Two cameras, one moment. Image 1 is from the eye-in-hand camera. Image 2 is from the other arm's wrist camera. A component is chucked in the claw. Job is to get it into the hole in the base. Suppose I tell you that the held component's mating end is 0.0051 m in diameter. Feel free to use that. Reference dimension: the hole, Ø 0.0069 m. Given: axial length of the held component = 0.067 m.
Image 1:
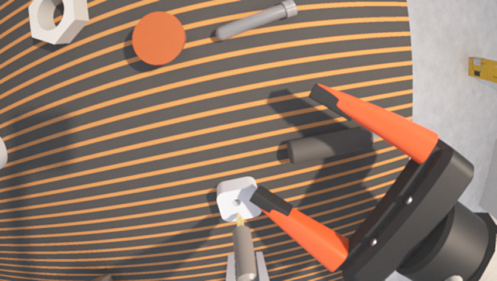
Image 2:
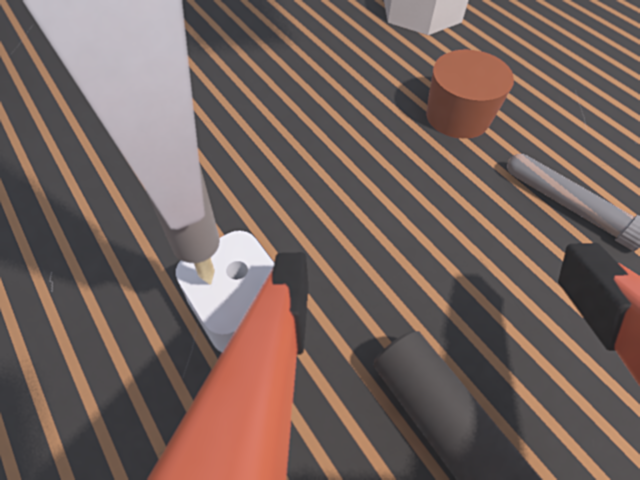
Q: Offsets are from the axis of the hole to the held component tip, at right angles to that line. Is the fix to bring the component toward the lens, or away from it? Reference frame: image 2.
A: Away from the lens, 2.1 mm.
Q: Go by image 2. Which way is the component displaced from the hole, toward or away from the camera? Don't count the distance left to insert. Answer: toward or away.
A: toward
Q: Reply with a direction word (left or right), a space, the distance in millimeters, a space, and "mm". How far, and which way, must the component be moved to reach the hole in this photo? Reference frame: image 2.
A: right 8.9 mm
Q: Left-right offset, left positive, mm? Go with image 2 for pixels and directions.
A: 8.9 mm
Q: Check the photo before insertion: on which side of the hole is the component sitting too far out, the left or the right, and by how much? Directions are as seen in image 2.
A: The left, 8.9 mm
